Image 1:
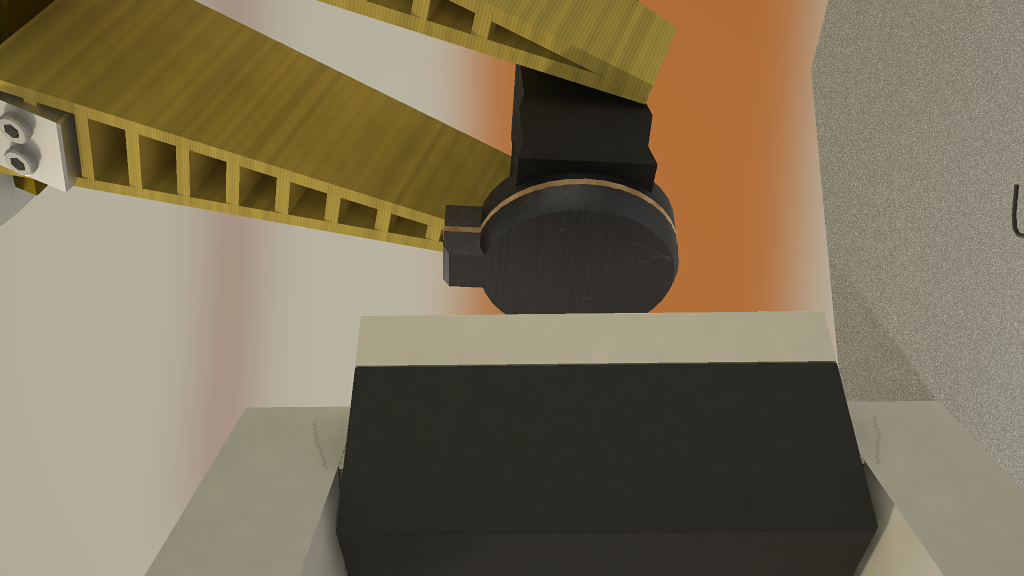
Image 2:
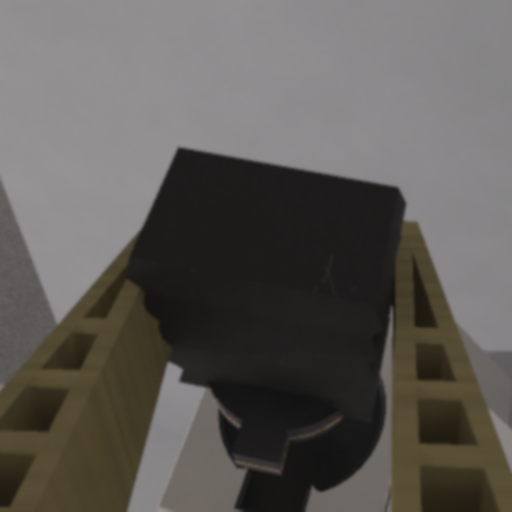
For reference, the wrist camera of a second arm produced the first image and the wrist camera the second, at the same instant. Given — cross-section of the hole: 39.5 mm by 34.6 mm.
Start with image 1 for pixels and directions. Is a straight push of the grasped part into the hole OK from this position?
No. Turn the grasped part 4 degrees clockwise, as seen from its rear end. Then guide it straight in.
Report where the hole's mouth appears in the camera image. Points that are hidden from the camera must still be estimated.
[584, 416]
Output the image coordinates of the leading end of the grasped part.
[577, 276]
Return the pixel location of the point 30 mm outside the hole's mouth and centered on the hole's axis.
[575, 250]
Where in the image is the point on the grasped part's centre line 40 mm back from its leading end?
[571, 96]
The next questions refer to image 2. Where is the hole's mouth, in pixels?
[302, 404]
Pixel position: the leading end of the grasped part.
[289, 362]
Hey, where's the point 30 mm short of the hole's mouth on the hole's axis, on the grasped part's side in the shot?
[290, 354]
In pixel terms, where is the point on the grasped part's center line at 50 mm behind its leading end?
[270, 229]
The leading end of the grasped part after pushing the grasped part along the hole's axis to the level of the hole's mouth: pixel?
[300, 403]
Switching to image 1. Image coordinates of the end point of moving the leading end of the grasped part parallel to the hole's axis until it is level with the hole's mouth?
[585, 419]
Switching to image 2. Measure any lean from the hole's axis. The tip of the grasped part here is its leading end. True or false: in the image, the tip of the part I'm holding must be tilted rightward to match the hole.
True
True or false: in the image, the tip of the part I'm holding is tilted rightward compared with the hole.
False
